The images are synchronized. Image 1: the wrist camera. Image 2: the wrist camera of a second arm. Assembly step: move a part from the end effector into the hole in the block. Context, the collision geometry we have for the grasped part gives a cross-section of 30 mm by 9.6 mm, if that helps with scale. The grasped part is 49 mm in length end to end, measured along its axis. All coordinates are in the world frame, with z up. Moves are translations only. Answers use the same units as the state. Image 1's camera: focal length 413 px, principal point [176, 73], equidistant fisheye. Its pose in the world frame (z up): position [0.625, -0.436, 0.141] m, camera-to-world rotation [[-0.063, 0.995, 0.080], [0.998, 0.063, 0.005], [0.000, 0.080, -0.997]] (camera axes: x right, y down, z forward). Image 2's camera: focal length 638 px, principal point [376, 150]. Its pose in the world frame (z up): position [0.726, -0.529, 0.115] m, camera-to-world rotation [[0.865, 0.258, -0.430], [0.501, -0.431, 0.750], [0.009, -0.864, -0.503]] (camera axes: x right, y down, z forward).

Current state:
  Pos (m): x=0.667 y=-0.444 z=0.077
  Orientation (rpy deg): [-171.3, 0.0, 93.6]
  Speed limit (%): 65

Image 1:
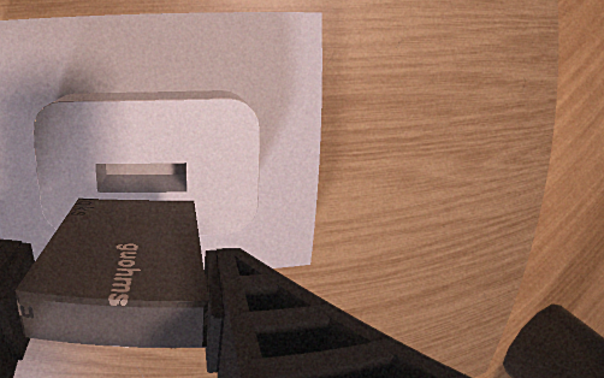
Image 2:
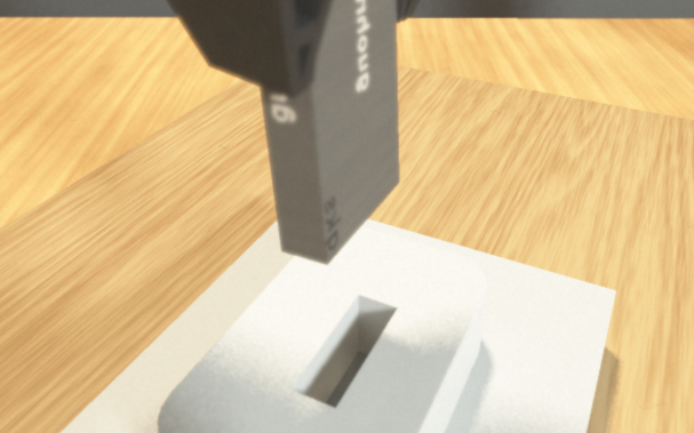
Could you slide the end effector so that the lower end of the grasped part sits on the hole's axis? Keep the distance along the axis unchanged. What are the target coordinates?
x=0.668 y=-0.445 z=0.077
